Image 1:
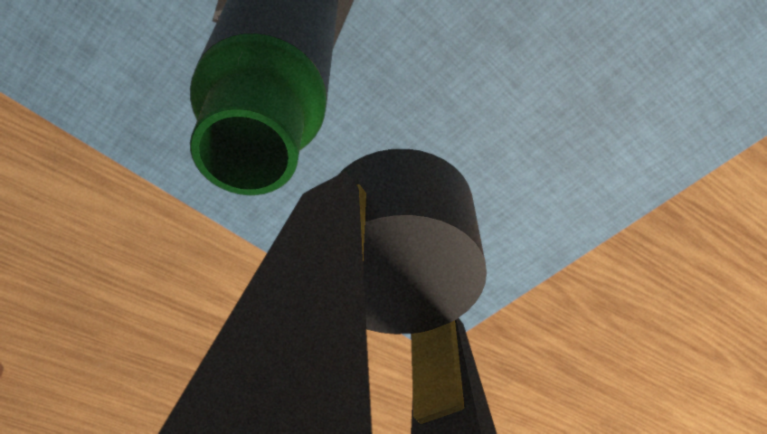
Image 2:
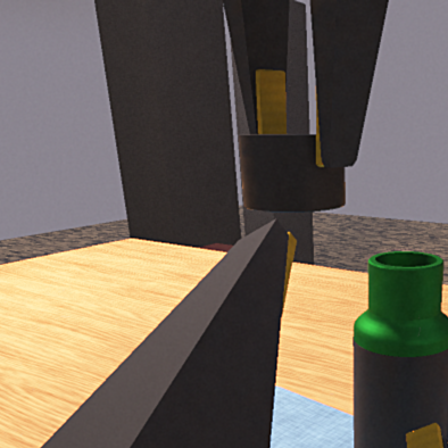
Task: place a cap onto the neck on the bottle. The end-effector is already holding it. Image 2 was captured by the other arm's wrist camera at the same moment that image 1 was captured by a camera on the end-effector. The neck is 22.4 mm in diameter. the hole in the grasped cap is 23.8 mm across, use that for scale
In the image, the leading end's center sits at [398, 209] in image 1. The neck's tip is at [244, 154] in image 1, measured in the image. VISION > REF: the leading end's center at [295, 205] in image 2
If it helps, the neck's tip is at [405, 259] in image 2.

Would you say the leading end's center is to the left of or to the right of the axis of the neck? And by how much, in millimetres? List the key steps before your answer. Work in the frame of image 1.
Leading end at [398, 209], neck at [244, 154]
Gap along the axis ≈ 16.0 mm
Pushed straight on, it lands at [396, 161]
Its miss has a component of 152.3 px to the right
Scale that way ≈ 4.8 px/mm
Offset = 152.3 / 4.8 = 31.7 mm
=> Right, 31.7 mm
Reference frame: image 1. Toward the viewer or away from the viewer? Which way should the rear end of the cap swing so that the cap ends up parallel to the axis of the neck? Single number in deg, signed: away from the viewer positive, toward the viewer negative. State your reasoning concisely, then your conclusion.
If it were straight, the cap would be seen about 39° from end-on
It's seen about 39° from end-on
Its rear end leans 39 - 39 = 0°
=> 0
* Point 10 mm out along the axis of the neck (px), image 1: [236, 183]
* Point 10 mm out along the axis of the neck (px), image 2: [406, 225]
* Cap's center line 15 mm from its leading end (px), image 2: [292, 149]
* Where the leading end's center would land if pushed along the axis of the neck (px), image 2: [297, 260]
